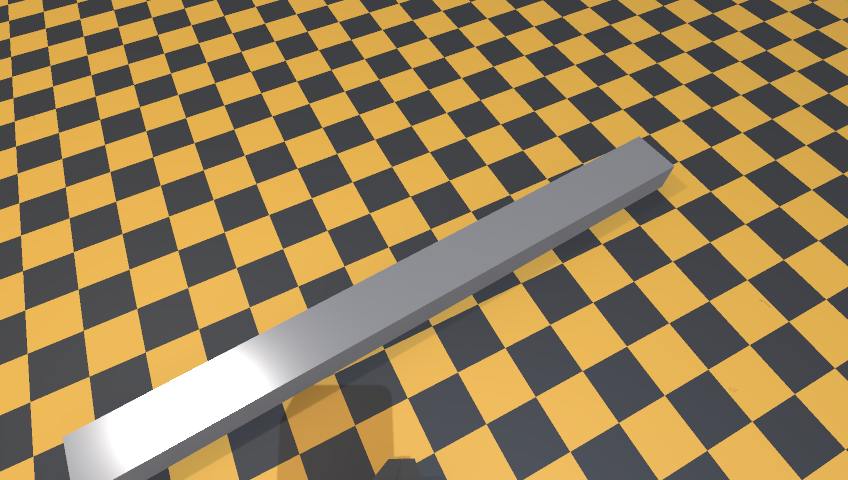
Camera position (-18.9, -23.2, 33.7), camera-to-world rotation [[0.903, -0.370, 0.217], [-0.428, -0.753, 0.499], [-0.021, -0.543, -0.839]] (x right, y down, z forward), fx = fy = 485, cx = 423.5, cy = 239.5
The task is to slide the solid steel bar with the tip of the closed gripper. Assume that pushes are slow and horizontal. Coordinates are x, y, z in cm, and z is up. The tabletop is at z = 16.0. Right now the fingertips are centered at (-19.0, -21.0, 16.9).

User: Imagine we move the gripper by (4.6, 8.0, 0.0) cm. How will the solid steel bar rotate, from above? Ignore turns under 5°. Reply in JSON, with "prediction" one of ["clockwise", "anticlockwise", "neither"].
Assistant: {"prediction": "neither"}
